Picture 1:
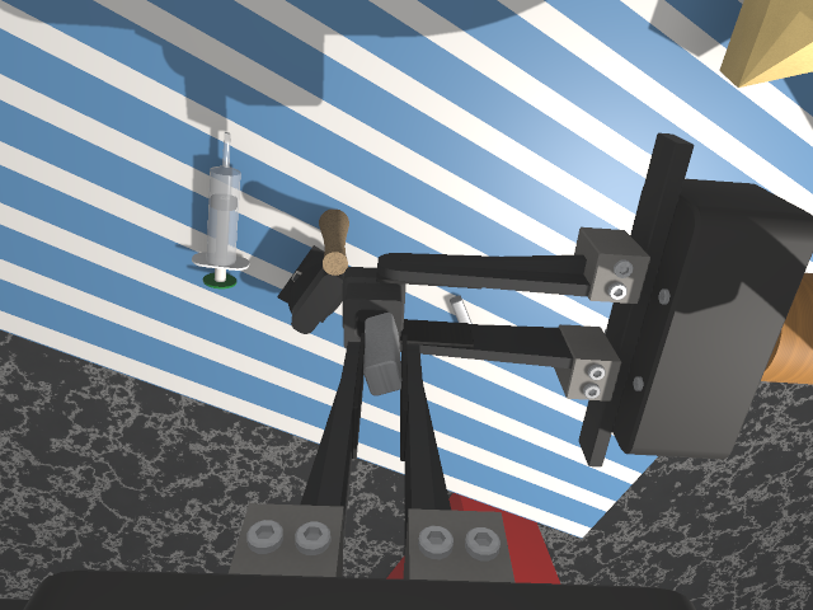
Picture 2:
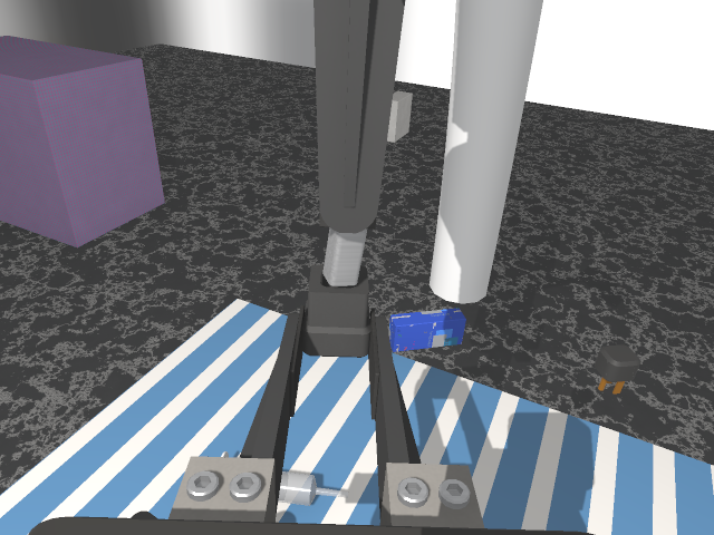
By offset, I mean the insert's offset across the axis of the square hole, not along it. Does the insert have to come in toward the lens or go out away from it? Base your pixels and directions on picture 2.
out
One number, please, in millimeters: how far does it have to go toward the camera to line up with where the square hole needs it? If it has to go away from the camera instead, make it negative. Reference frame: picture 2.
-3 mm
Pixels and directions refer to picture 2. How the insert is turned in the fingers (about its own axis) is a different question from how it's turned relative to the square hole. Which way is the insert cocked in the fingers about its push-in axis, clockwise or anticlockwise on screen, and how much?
anticlockwise, 18.9°
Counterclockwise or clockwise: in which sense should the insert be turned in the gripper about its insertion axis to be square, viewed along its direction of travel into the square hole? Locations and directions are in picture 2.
Clockwise
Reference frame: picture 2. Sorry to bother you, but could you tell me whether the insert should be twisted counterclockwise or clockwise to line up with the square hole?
Clockwise
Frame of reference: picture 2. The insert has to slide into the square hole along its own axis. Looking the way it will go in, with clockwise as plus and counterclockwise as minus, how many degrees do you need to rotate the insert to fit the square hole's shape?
+18.9°
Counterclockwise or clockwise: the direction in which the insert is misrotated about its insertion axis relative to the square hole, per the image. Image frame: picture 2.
counterclockwise
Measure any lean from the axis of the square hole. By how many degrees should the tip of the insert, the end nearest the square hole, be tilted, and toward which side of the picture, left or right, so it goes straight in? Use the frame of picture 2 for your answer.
6.1° to the right
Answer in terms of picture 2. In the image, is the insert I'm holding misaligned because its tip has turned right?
No
